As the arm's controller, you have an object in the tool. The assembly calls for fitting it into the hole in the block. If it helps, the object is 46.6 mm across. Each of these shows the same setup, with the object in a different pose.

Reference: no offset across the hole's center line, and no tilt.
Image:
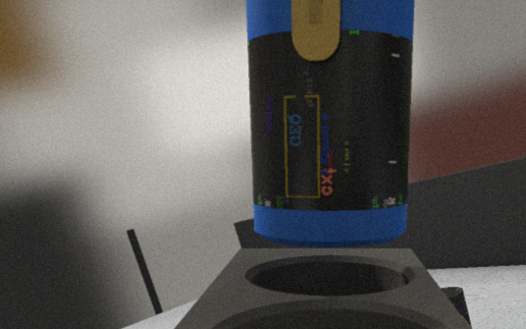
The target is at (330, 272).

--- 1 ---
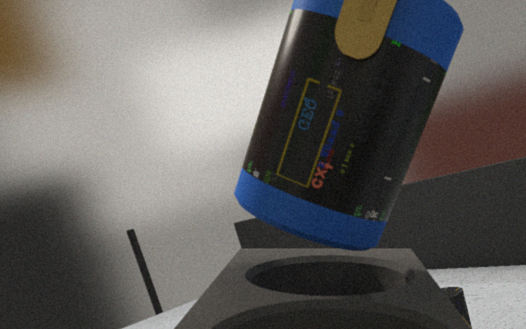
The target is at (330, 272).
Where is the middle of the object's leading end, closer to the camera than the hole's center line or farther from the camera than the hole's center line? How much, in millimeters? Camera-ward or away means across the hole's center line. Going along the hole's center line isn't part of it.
0.7 mm farther

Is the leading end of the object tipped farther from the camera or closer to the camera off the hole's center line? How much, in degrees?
3° farther

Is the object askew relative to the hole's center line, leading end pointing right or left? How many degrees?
20° left

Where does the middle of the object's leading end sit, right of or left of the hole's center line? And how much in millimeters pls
7.7 mm left

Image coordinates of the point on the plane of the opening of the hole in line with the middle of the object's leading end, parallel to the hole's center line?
(305, 272)

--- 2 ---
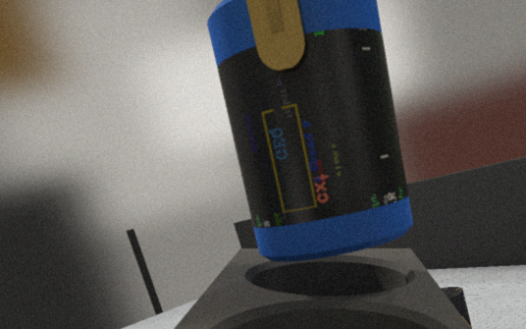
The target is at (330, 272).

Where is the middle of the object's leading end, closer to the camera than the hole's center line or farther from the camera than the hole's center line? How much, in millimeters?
5.4 mm closer

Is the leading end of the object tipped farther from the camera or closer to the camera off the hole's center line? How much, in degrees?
2° closer

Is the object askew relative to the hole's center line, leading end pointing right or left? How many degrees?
11° right

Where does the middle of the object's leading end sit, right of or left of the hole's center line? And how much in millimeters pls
2.1 mm right

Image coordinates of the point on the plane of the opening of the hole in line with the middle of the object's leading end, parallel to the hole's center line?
(336, 276)

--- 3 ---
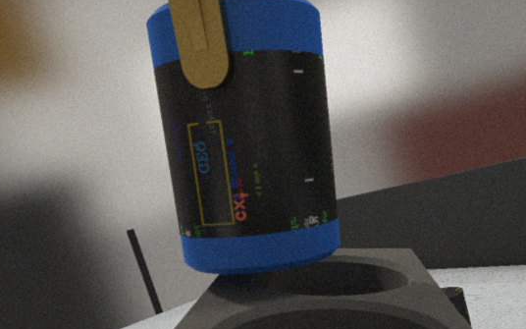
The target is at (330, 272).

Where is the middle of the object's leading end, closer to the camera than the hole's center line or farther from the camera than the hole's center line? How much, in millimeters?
4.6 mm closer

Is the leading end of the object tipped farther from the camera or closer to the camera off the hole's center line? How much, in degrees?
1° closer

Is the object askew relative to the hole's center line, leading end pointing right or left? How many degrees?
5° right

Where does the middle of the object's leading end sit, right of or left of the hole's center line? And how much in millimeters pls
20.3 mm left

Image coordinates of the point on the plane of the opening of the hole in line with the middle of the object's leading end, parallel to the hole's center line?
(264, 276)
